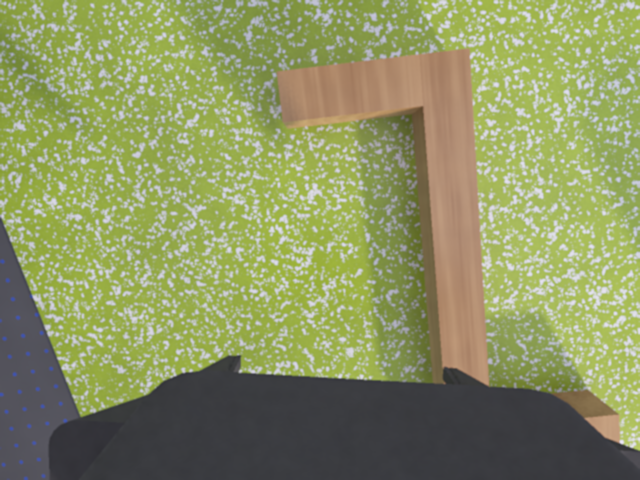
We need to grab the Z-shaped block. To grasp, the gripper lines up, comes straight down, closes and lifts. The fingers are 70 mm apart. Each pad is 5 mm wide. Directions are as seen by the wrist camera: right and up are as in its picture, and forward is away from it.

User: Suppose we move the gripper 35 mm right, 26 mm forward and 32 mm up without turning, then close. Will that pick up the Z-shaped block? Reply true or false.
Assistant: true

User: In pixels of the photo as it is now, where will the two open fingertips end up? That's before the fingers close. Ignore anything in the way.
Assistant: [337, 265] and [508, 274]
